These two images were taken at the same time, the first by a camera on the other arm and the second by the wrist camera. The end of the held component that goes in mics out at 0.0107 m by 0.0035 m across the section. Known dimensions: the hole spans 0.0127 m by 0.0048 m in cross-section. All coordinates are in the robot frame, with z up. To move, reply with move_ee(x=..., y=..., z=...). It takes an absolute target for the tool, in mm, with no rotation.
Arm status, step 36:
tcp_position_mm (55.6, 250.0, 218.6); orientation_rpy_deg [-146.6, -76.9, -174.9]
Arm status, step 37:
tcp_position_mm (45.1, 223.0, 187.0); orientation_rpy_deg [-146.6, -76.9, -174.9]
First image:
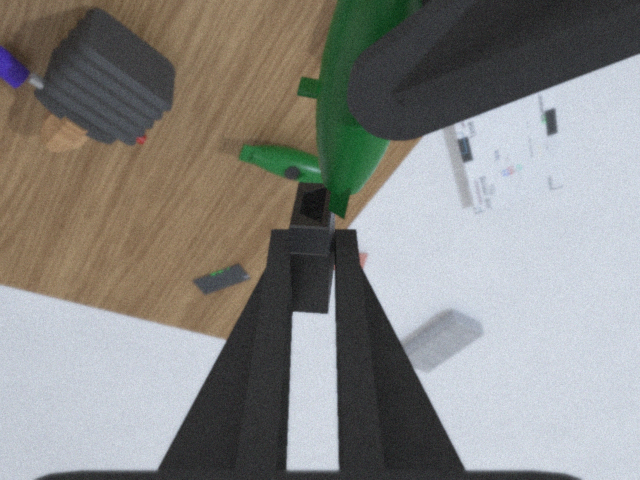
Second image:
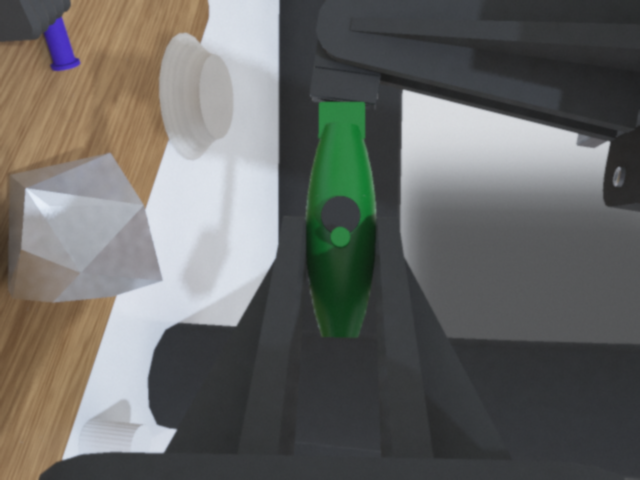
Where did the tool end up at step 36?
(55.6, 250.0, 218.6)
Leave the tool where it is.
move_ee(x=45.1, y=223.0, z=187.0)
